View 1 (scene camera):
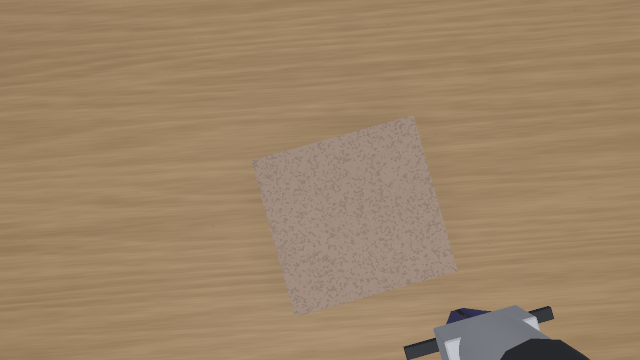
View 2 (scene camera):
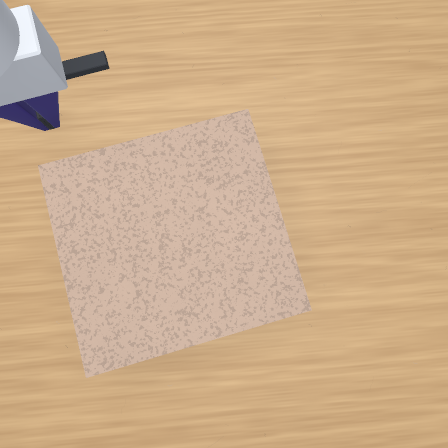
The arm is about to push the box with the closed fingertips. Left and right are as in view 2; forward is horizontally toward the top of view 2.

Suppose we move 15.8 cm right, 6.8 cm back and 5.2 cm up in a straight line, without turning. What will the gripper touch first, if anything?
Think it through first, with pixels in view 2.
Path of the gripper's tip: (51, 123) to (257, 192)
Height above the table: 0.5 cm to 5.6 cm
After 7.0 cm, a finger hits the box at (110, 145).
Answer: The box
